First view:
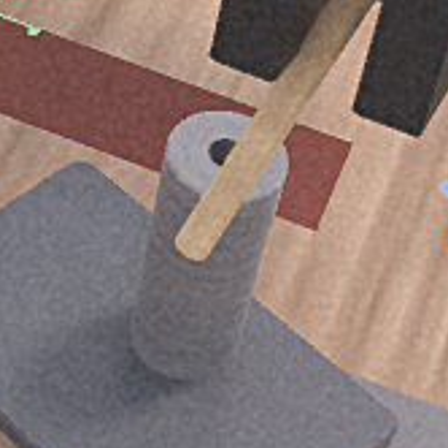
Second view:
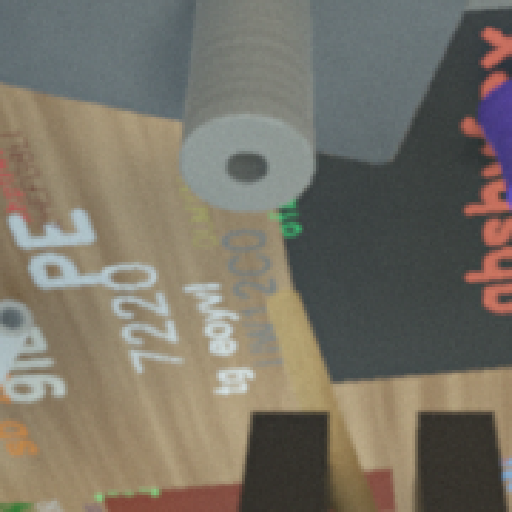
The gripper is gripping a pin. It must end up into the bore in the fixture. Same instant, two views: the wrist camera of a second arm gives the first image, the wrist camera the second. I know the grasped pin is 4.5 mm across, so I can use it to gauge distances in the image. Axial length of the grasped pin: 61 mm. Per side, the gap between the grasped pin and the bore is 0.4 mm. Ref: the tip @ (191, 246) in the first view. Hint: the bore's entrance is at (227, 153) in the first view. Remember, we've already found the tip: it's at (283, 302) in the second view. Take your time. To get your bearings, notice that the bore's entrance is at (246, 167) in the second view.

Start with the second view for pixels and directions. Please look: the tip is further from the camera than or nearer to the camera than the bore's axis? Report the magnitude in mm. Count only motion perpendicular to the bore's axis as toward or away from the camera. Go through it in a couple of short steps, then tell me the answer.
The second view: tip at (283, 302), bore at (246, 167)
The first view: tip at (191, 246), bore at (227, 153)
Let g be the gap along the axis, d the offset away from the second view's camera, and s the offset to the right in the second view
s ≈ 5.1 mm
In the second view it looks 18.0 mm out along the axis: 0.69 g + 0.73 d - 0.02 s = 18.0
In the first view it looks -12.4 mm out along the axis: 0.7 g - 0.68 d - 0.22 s = -12.4
Solving: g = 4.2 mm, d = 20.9 mm
Answer: Further, 20.9 mm
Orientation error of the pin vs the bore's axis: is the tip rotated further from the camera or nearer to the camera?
Further
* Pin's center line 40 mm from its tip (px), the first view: (344, 11)
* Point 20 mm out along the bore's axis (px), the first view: (253, 46)
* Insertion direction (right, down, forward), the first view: [-0.14, 0.66, 0.73]
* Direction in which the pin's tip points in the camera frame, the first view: [-0.42, 0.68, 0.60]
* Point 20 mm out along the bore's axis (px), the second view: (241, 292)
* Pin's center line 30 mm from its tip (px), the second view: (339, 465)
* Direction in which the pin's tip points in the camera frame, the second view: [-0.28, -0.48, 0.84]
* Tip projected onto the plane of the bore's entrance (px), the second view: (283, 278)
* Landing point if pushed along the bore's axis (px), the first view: (186, 268)
